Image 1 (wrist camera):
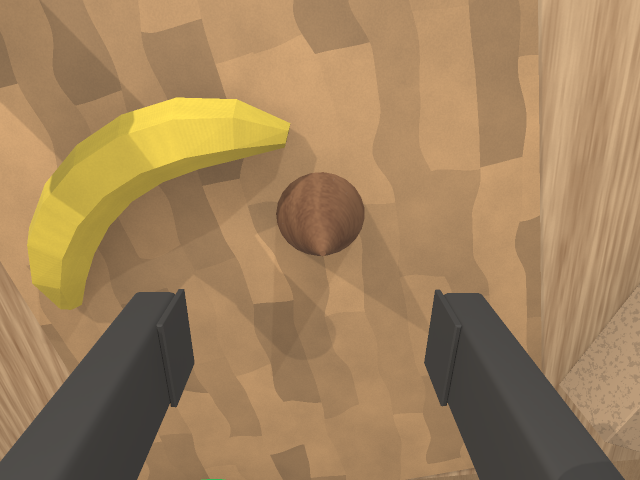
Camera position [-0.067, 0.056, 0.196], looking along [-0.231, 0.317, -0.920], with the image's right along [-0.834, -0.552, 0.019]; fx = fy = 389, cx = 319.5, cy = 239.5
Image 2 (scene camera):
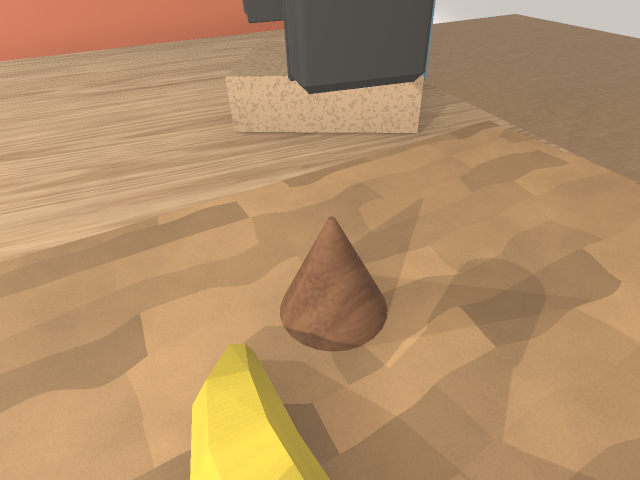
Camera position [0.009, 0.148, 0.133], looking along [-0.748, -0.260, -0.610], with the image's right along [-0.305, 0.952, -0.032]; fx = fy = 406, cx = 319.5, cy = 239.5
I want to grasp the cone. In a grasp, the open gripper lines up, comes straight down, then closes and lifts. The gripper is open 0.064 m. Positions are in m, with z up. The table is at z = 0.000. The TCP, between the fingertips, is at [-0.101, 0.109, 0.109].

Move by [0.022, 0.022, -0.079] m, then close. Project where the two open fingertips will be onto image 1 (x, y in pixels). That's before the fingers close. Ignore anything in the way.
[174, 236] and [314, 237]

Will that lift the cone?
No.

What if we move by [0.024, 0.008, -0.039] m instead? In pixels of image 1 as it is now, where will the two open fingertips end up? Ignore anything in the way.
[149, 245] and [332, 246]

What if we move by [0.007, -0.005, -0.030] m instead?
[203, 250] and [397, 251]
